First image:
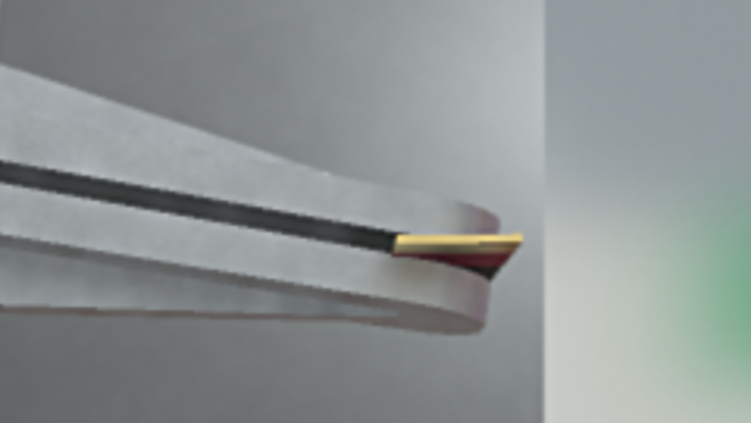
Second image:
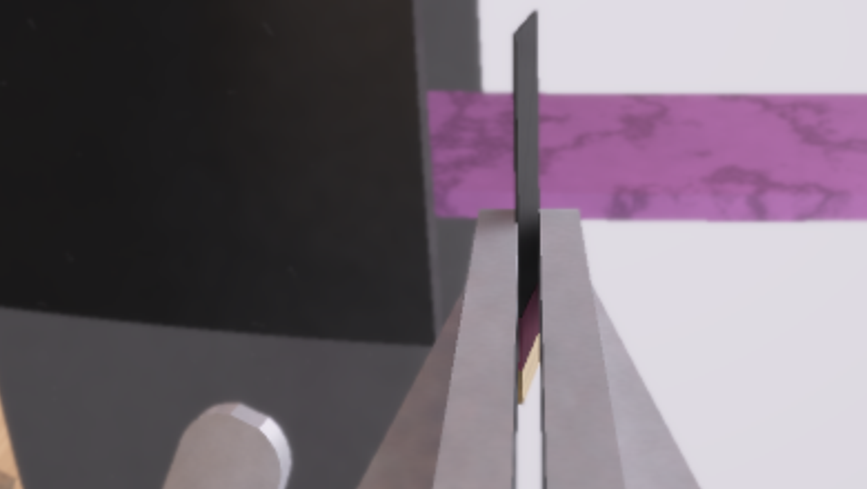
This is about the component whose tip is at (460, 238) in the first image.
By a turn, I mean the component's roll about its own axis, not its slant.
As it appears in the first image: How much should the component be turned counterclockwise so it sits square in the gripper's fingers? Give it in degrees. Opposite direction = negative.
-11
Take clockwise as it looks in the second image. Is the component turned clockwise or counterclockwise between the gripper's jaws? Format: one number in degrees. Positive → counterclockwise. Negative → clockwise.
-11
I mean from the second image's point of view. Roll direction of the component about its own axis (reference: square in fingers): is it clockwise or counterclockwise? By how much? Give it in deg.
Clockwise, 11°
